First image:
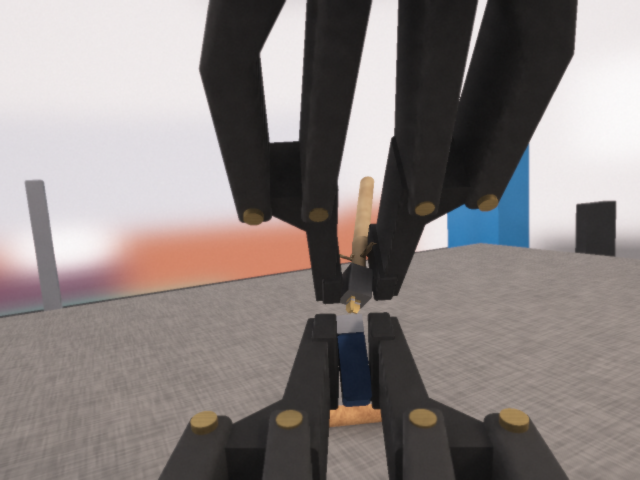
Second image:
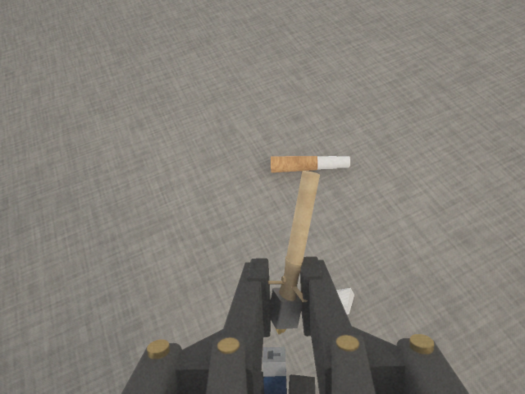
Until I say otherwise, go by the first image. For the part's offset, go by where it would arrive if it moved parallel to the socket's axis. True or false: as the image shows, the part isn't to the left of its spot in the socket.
True
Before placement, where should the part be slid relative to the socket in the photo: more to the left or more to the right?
It should be slid more to the left.
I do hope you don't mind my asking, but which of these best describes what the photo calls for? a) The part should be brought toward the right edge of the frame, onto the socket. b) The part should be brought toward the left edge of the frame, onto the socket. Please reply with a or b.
b
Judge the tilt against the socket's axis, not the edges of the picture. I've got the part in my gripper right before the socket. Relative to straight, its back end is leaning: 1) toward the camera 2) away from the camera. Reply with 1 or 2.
2
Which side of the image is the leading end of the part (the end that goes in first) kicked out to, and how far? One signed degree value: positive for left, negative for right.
12°
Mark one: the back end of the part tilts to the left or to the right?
right
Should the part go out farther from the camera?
No
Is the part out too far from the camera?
Yes
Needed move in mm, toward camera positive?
5 mm
